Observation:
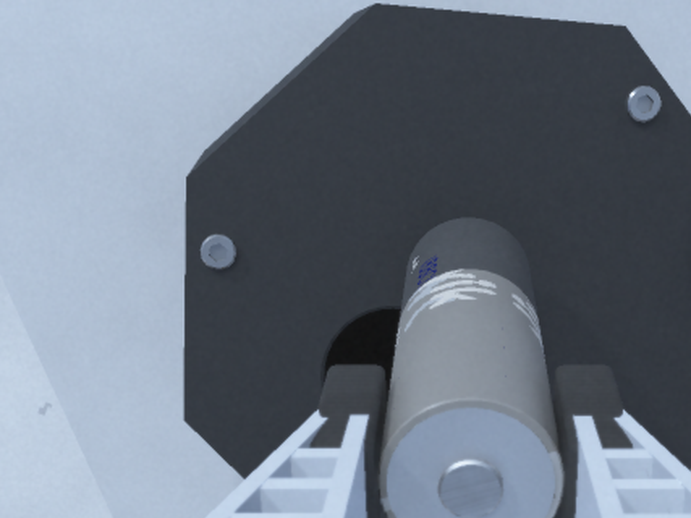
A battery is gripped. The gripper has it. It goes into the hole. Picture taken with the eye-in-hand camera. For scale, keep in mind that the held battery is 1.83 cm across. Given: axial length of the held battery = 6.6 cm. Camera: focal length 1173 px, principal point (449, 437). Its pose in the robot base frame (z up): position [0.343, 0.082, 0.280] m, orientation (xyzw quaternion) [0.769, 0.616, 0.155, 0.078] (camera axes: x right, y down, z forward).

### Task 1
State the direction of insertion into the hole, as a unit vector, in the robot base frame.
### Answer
[0.00, 0.00, -1.00]
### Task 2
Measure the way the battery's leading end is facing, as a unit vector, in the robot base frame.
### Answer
[-0.10, 0.17, -0.98]
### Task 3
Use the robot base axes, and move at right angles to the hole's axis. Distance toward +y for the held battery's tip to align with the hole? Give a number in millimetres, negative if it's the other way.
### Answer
-13.9
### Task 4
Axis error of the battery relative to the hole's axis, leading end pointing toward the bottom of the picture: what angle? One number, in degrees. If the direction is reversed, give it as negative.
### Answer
-7
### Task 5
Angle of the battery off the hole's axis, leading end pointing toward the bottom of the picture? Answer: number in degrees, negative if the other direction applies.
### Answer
-7
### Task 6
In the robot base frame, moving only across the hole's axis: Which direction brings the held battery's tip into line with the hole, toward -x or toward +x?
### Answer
+x
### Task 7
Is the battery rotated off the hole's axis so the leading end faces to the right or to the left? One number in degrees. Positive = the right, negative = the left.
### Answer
9
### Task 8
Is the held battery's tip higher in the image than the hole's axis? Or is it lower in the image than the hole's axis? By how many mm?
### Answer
Higher, 16.3 mm
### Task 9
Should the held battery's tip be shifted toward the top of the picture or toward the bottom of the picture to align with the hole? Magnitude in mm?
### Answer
Down, 16.3 mm
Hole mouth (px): (391, 375)
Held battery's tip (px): (468, 277)
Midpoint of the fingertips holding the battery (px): (469, 414)
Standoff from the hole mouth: 6.3 mm
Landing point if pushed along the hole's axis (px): (461, 270)
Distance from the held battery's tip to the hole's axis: 19.6 mm
